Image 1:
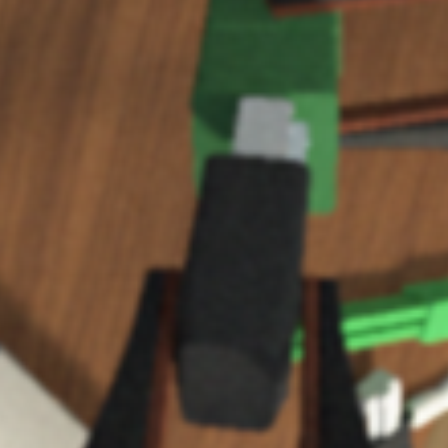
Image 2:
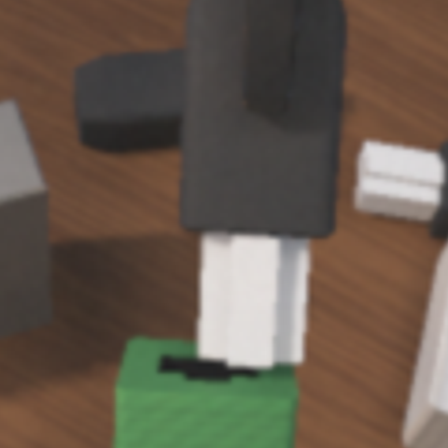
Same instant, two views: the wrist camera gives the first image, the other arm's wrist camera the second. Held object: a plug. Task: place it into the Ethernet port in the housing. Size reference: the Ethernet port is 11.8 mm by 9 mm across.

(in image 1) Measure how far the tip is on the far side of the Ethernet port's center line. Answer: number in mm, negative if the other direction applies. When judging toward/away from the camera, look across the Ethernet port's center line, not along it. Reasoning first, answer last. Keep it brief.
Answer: Image 1: tip at (265, 133), Ethernet port at (264, 154)
Image 2: tip at (251, 354), Ethernet port at (208, 366)
Let g be the gap along the axis, d the offset away from image 1's camera, and s the offset to the right in image 1
s ≈ -0.1 mm
In image 1 it looks -2.7 mm out along the axis: 0.6 g + 0.8 d = -2.7
In image 2 it looks 1.7 mm out along the axis: 0.95 g + 0.03 d - 0.31 s = 1.7
Solving: g = 1.9 mm, d = -4.8 mm
Final answer: -4.8
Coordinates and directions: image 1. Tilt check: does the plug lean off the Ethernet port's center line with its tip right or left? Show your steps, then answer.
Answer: Tip at (265, 133)
30 mm back along its center line: (243, 291)
If it were straight, that would be at (251, 289)
The difference has a component of 8.2 px left
At about 8.8 px/mm, that's 8.2 / 8.8 = 0.9 mm
Its tail end leans asin(0.9 / 30) = 2° that way, so its tip points right
Final answer: right
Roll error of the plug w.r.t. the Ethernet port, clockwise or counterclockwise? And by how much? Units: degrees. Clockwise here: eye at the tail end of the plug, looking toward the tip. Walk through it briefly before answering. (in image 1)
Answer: Across its tip, its midline runs from (232, 130) to (298, 136)
Matched to the Ethernet port, that would run from (232, 132) to (298, 135)
So it's rolled about 4° clockwise
Final answer: clockwise, 4 degrees
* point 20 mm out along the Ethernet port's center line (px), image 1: (256, 252)
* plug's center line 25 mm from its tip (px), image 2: (262, 139)
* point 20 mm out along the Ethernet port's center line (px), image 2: (218, 197)
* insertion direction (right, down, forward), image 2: [-0.05, 0.91, 0.42]
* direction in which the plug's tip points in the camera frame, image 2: [-0.04, 0.92, 0.39]
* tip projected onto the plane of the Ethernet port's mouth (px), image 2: (250, 369)
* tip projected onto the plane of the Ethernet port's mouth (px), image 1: (266, 125)
